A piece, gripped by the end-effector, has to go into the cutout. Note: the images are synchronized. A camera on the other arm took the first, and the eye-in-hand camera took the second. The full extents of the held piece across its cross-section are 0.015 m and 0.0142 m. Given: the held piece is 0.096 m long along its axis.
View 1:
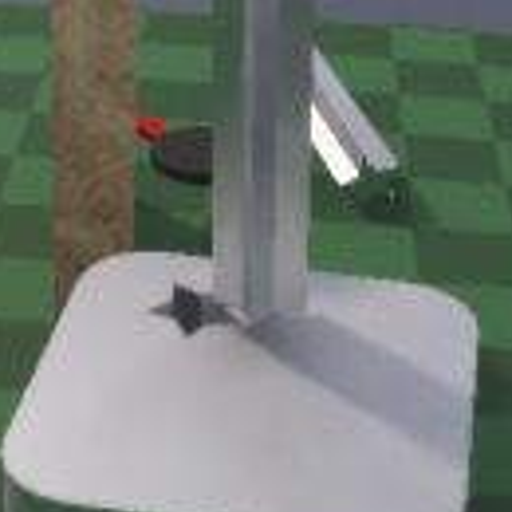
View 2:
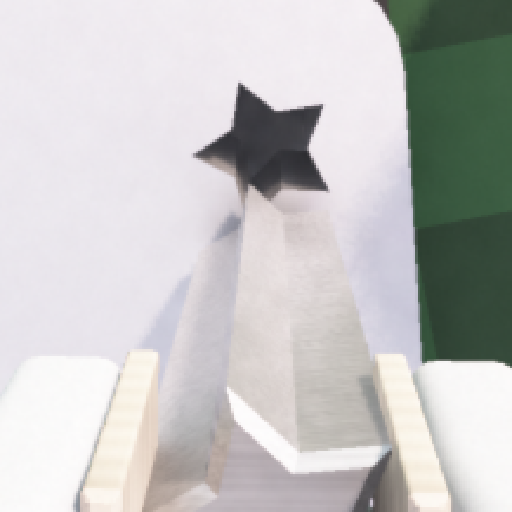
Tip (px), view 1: [262, 302]
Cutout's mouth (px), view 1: [196, 309]
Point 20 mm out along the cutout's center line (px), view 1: [200, 199]
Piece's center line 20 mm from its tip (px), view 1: [263, 191]
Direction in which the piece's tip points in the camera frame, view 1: [-0.04, 0.85, 0.53]
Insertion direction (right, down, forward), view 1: [-0.09, 0.84, 0.53]
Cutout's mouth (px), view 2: [266, 151]
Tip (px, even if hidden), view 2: [270, 250]
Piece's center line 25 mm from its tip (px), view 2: [270, 290]
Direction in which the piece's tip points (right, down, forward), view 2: [0.02, 0.03, 1.00]
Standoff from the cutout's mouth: 0.3 cm
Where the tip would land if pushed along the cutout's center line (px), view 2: [270, 245]
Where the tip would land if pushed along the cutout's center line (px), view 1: [261, 318]

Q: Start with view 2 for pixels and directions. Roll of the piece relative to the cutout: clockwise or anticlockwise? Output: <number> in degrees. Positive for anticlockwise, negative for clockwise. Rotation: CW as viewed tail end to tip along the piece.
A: -4

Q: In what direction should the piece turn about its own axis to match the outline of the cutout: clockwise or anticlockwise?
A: Anticlockwise

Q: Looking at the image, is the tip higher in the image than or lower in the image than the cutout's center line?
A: Lower

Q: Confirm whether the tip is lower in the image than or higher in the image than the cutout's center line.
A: Lower

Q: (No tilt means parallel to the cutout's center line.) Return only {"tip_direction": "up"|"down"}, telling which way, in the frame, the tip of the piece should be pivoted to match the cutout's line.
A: {"tip_direction": "up"}

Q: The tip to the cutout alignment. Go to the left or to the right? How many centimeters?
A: 0.0 cm

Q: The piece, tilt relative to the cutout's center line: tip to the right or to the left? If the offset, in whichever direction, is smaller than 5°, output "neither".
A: neither
